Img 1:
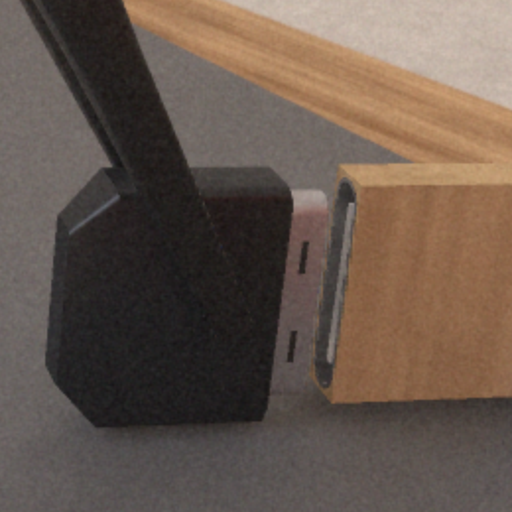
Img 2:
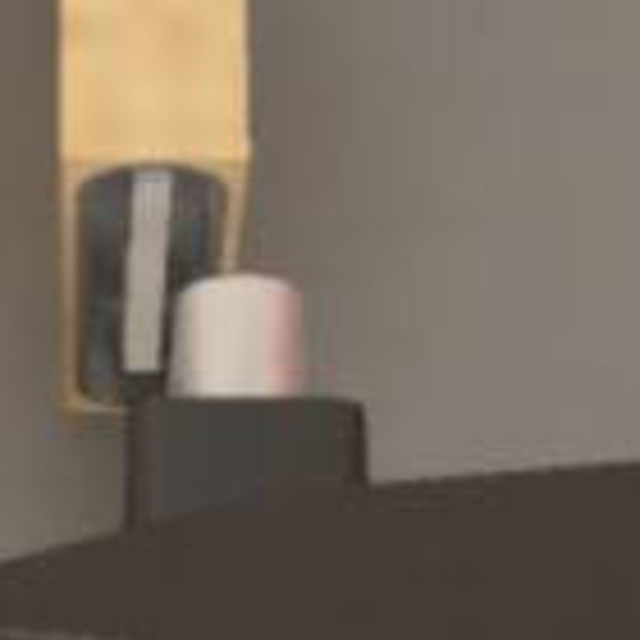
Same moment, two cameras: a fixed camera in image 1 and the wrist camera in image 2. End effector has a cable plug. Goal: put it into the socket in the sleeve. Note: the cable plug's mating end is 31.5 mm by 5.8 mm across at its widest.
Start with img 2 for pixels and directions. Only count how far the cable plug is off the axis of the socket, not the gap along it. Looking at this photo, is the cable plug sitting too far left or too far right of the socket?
It's sitting too far right.
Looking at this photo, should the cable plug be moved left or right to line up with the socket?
It should be moved left.
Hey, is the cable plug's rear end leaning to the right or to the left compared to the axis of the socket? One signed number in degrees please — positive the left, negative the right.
0
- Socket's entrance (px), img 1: x=334, y=284
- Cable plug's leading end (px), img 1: x=310, y=293
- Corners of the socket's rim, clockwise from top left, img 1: x=340, y=177, x=357, y=192, x=329, y=389, x=313, y=370
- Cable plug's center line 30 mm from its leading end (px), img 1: x=109, y=298
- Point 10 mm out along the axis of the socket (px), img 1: x=270, y=286
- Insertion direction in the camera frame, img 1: [0.98, 0.00, 0.19]
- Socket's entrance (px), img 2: x=146, y=297
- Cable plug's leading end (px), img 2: x=226, y=392
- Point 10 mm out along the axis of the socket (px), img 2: x=148, y=481
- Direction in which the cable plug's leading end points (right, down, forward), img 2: [0.00, -0.92, 0.40]
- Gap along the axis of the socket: 5 mm
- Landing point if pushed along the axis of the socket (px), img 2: x=223, y=293
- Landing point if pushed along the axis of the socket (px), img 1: x=345, y=292
